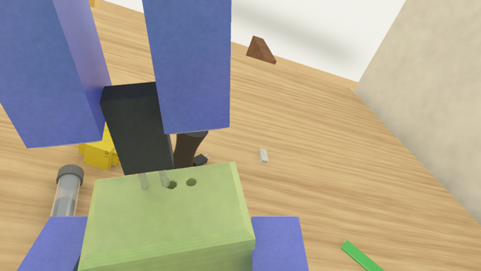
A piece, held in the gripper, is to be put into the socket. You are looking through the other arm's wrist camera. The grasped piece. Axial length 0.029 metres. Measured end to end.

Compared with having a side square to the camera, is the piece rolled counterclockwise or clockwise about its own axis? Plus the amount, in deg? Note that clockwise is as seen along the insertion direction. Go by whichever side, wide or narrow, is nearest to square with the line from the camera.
11° clockwise
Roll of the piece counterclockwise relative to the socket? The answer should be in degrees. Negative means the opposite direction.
-1
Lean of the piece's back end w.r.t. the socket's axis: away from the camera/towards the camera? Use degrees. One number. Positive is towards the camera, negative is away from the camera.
-1
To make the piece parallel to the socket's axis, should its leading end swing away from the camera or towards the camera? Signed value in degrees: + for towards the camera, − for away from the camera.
-1
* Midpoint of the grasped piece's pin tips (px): (155, 185)
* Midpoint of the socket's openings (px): (181, 182)
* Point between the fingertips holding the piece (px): (137, 114)
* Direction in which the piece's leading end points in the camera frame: [0.00, 0.76, 0.65]
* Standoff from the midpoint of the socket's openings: 0.2 mm
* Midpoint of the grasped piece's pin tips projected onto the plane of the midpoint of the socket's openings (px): (155, 186)
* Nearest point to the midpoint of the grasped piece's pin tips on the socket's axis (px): (181, 182)
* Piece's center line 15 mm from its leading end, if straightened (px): (145, 142)
